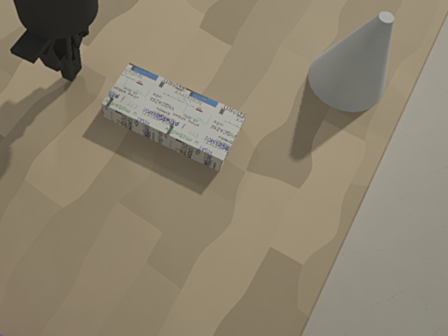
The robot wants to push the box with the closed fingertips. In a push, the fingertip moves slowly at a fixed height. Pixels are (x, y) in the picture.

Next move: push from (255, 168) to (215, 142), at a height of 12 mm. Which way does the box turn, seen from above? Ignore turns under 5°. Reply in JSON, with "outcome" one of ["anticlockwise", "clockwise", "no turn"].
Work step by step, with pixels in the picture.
In the picture, it goes mostly left.
The center of mass is at (173, 115).
The push's line passes through the center of mass.
Pushing left, through the center of mass, slides it with almost no turn.
Answer: {"outcome": "no turn"}
